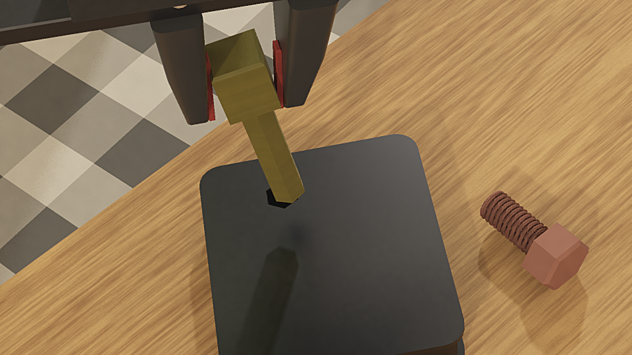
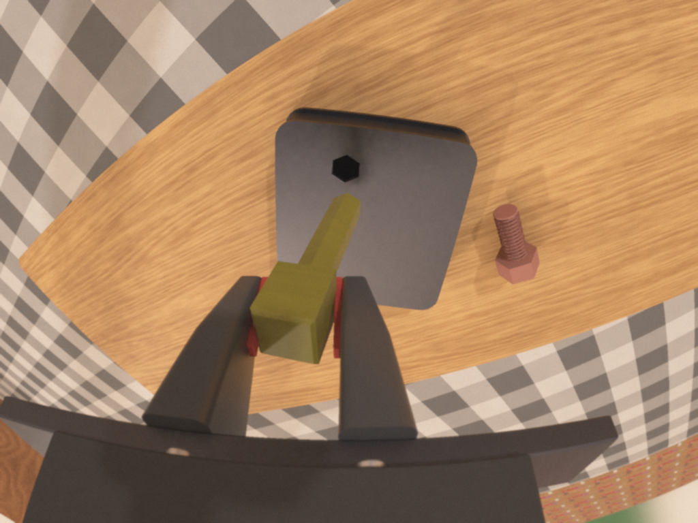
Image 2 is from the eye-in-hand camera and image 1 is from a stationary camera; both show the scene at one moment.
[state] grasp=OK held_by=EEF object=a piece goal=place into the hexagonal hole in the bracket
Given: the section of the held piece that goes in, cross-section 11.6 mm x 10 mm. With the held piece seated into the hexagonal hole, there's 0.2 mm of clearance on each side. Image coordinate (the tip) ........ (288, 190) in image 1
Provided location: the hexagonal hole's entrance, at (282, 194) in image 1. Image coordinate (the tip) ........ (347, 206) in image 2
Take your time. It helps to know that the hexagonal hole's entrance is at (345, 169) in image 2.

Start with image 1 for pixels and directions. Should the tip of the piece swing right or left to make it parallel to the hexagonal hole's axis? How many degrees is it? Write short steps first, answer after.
Tip at (288, 190)
50 mm back along its center line: (248, 92)
If it were straight, that would be at (268, 89)
The difference has a component of 20.5 px left
At about 3.33 px/mm, that's 20.5 / 3.33 = 6.2 mm
Its back end leans asin(6.2 / 50) = 7° that way, so its tip points right
Answer: Left, 7 deg
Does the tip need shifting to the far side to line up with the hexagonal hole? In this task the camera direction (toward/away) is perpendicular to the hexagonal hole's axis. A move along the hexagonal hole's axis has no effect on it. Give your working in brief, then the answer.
Image 1: tip at (288, 190), hexagonal hole at (282, 194)
Image 2: tip at (347, 206), hexagonal hole at (345, 169)
Let g be the gap along the axis, d the offset away from image 1's camera, and s the offset to the right in image 1
s ≈ 2.5 mm
In image 1 it looks 1.0 mm out along the axis: 0.61 g + 0.79 d = 1.0
In image 2 it looks 13.2 mm out along the axis: 0.44 g - 0.89 d - 0.15 s = 13.2
Solving: g = 13.0 mm, d = -8.8 mm
Answer: Yes
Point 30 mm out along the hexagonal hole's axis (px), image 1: (270, 139)
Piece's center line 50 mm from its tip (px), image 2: (305, 293)
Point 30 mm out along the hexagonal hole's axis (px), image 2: (335, 208)
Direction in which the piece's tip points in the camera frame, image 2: [0.22, -0.59, 0.78]
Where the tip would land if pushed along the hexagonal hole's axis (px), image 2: (350, 189)
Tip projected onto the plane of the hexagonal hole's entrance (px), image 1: (293, 213)
